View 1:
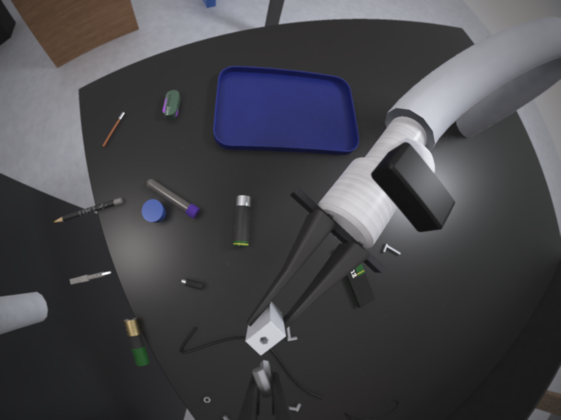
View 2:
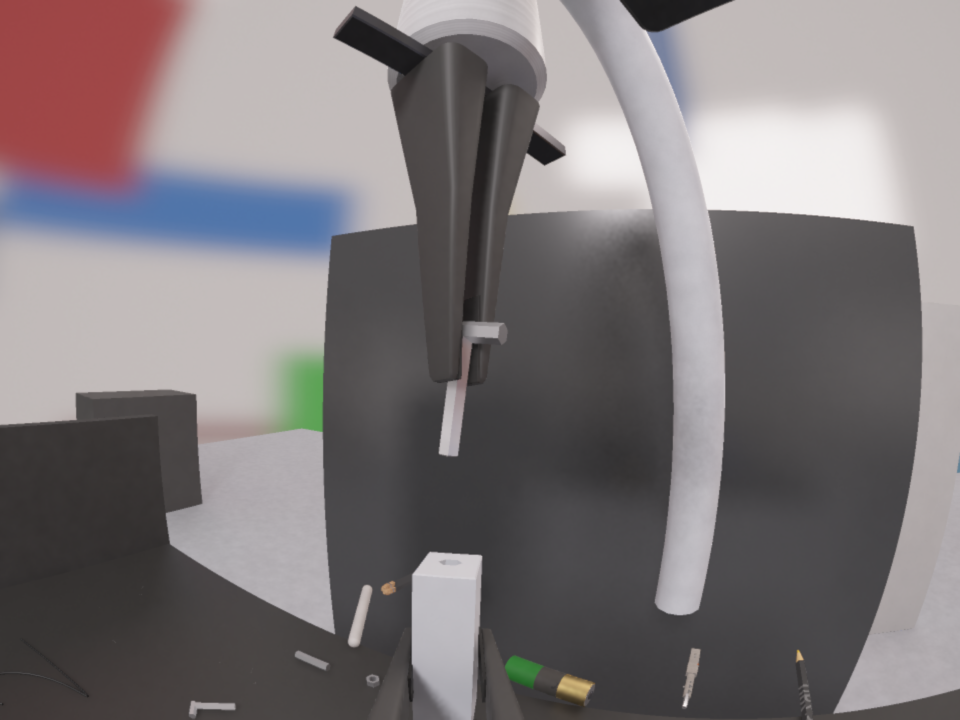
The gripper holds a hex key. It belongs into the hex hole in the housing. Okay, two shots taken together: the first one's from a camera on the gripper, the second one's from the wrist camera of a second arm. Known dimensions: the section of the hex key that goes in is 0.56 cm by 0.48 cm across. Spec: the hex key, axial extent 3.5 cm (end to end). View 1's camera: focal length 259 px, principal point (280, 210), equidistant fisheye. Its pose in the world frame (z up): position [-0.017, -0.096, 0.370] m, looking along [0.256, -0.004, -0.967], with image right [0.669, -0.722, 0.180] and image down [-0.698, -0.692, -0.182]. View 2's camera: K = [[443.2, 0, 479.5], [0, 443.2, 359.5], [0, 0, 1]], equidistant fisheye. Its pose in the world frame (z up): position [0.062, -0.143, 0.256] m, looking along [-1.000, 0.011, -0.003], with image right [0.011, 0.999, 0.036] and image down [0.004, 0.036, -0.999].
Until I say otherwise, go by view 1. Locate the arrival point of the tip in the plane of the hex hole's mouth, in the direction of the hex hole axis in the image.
(265, 342)
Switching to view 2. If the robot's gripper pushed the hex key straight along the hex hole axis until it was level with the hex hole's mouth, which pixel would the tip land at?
(445, 561)
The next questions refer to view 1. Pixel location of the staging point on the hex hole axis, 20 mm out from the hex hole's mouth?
(263, 354)
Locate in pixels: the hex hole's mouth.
(264, 340)
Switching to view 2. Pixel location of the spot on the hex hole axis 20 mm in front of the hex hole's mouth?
(452, 488)
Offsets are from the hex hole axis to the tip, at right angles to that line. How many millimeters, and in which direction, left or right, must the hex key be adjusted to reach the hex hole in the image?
1.4 mm, right
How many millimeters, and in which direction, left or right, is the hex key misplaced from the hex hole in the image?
1.4 mm, left
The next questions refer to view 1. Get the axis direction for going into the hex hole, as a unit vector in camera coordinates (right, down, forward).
[-0.05, 0.05, 1.00]
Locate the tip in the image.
(264, 364)
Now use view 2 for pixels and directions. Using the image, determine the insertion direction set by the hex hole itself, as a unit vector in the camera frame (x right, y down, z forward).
[-0.03, 0.98, -0.19]
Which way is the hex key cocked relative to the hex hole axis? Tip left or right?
Left
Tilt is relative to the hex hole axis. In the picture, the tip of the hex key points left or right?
left
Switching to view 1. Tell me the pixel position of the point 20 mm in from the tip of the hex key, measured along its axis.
(265, 378)
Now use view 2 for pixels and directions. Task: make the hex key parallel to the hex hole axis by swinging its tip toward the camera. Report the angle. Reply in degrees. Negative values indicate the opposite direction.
7
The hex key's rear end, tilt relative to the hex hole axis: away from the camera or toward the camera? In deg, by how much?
Toward, 7°
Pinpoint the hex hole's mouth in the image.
(450, 562)
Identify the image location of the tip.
(448, 455)
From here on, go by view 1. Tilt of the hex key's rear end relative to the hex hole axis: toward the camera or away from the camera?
Toward
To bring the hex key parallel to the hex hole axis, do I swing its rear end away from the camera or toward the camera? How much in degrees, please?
Away, 9°
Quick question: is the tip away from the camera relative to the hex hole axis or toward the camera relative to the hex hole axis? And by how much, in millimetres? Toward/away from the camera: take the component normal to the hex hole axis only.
Away, 1.3 mm
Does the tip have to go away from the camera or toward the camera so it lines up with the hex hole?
Toward
